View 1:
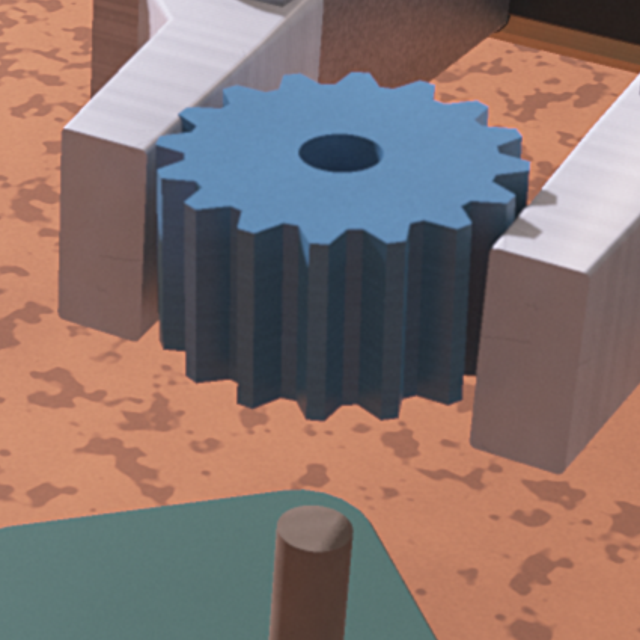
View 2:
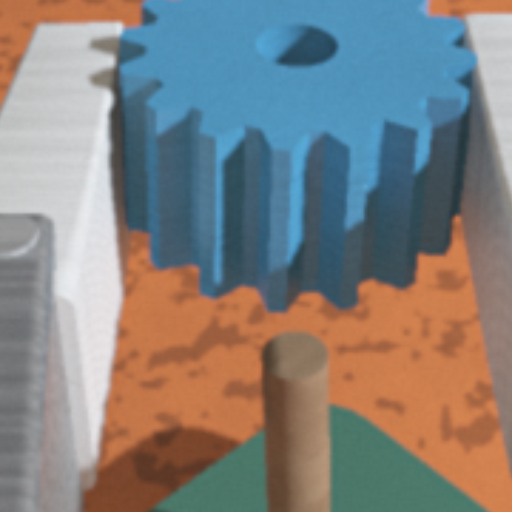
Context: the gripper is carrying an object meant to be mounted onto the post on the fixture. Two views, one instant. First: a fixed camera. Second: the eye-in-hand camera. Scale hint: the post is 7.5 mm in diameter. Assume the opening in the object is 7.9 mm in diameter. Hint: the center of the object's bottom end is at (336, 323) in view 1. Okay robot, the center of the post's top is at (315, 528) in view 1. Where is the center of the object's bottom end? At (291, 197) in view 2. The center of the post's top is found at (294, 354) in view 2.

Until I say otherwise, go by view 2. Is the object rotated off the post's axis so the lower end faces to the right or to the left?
Left
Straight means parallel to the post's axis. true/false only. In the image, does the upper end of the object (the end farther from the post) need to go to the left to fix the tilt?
true
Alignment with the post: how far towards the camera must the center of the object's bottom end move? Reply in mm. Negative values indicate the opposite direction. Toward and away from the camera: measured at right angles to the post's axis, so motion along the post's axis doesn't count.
-1.5
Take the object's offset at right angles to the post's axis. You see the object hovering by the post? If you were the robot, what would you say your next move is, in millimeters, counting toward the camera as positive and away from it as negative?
-1.5 mm
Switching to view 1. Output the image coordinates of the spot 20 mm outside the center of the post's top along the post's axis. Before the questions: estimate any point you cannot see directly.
(328, 358)
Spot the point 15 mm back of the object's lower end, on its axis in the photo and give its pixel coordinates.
(340, 184)
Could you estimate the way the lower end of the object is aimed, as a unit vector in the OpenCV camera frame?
[0.04, 0.88, 0.47]
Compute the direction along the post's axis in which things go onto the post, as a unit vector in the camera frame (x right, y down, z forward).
[-0.01, 0.87, 0.50]
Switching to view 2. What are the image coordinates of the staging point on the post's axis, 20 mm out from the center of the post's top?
(291, 211)
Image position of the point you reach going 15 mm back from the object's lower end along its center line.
(295, 73)
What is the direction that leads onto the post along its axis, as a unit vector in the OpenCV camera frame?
[0.03, 0.87, 0.48]
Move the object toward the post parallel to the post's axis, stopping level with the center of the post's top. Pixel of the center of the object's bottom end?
(295, 364)
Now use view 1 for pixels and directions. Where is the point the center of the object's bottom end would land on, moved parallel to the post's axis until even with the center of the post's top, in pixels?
(321, 520)
